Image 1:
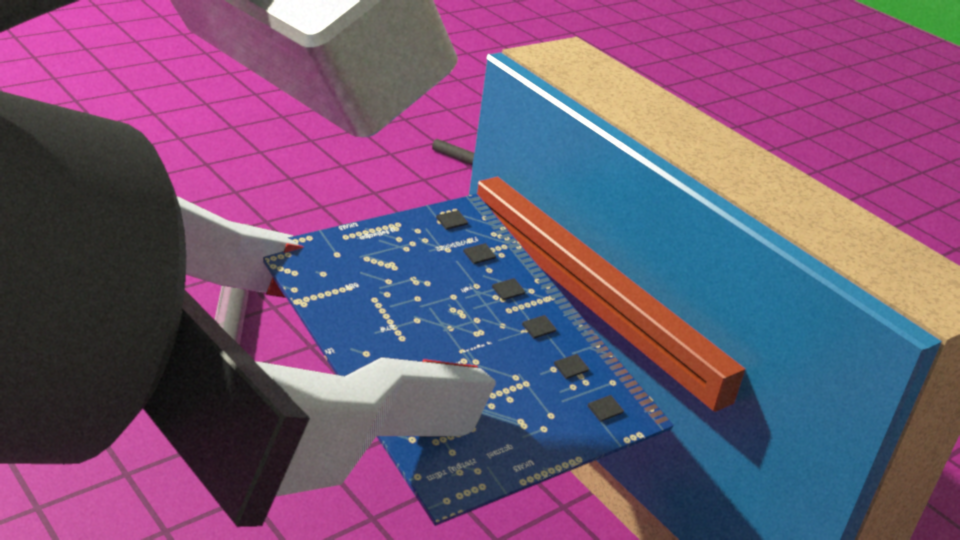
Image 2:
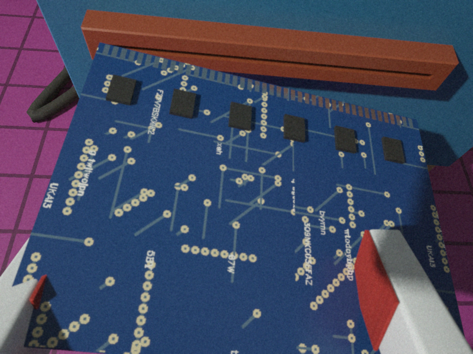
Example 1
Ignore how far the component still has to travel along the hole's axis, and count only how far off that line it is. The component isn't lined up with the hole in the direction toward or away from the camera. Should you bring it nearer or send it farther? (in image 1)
Nearer
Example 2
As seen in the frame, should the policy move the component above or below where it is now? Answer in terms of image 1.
Above
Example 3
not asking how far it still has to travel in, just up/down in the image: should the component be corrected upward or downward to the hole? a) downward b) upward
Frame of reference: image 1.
b
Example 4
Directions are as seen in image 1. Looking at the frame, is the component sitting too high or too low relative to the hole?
Too low
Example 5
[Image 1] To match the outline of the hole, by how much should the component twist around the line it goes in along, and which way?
Anticlockwise, 10°.
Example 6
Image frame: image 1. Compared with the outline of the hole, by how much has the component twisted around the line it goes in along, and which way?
Clockwise, 10°.
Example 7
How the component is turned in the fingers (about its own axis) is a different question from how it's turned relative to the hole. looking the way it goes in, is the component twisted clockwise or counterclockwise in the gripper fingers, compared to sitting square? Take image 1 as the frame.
clockwise
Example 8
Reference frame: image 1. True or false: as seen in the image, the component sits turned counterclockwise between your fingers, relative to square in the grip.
False
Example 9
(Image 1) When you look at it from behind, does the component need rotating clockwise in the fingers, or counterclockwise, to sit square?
counterclockwise
